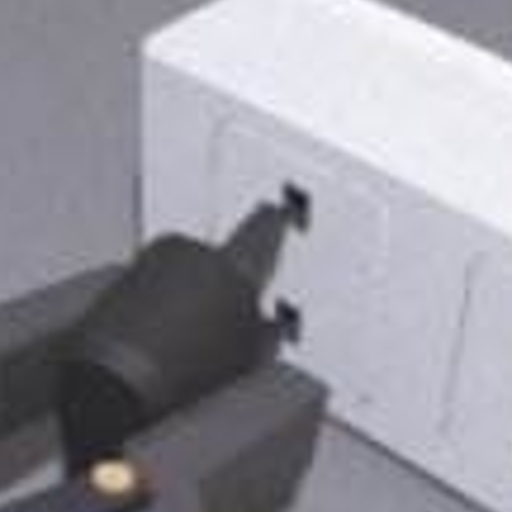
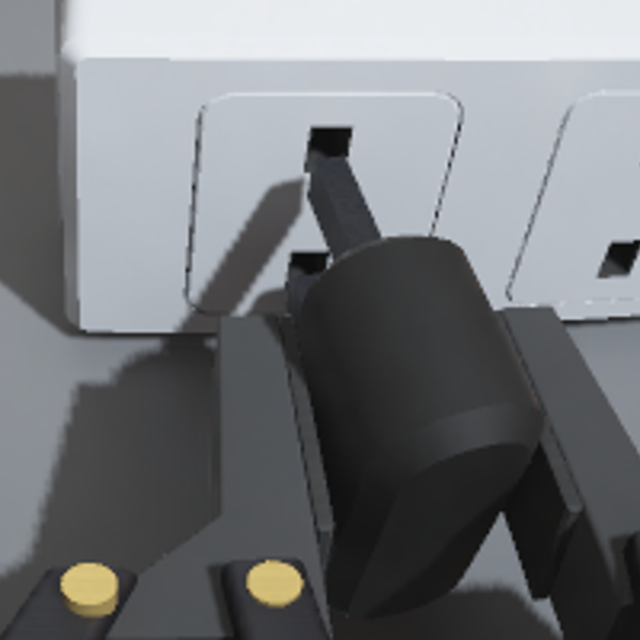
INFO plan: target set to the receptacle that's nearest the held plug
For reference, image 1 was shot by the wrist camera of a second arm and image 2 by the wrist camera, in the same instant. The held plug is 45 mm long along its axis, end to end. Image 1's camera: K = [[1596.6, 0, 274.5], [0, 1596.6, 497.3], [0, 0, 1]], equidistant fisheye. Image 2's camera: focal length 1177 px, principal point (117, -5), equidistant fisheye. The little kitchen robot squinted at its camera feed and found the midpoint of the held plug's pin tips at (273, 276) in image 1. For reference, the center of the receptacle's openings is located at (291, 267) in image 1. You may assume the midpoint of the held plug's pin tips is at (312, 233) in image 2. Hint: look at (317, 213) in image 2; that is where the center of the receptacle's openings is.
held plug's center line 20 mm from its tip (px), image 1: (204, 357)
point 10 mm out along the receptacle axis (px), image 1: (248, 298)
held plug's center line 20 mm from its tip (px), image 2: (362, 358)
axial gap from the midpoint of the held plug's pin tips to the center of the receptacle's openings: 3.1 mm
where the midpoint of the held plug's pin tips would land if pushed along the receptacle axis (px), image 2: (309, 216)
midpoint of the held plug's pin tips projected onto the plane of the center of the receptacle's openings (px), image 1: (286, 267)

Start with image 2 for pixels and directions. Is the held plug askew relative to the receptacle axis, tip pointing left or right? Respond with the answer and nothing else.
left

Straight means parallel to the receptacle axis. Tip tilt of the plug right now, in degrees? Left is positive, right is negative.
+10°

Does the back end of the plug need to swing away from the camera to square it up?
No

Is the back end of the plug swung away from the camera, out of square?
Yes
